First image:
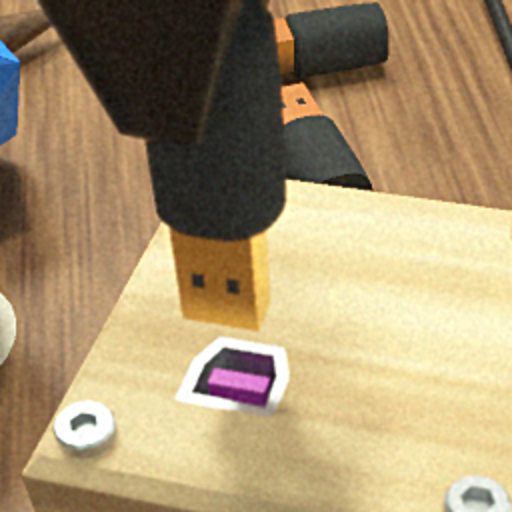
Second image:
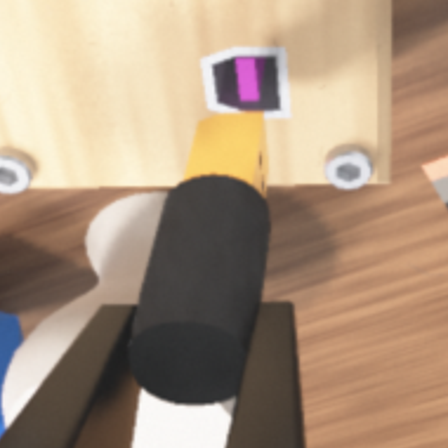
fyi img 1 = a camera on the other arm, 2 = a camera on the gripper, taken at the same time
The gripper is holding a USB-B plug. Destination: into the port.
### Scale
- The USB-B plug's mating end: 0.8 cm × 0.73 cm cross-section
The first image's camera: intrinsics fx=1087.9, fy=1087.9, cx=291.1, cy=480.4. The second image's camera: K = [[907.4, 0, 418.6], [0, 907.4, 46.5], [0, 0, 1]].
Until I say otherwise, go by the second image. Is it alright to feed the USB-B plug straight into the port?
Yes. It's lined up and straight, so slide it straight in.
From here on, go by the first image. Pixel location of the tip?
(231, 303)
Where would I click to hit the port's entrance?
(238, 375)
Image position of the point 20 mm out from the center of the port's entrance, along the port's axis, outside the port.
(222, 227)
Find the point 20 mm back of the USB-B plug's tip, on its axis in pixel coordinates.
(213, 131)
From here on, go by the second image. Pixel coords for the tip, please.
(234, 138)
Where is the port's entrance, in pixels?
(246, 83)
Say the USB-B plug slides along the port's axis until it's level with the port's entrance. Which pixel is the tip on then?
(245, 83)
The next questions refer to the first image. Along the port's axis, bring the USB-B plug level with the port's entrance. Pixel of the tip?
(239, 374)
